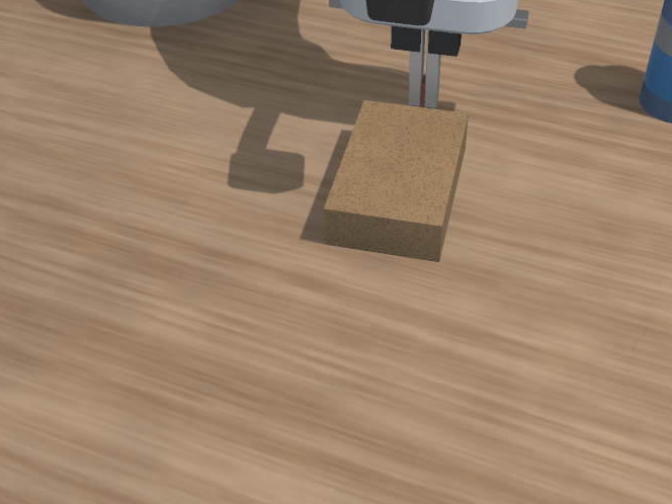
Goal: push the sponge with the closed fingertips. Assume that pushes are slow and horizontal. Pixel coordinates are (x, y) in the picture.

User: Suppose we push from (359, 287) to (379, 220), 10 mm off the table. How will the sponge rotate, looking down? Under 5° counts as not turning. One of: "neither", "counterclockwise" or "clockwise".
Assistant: neither
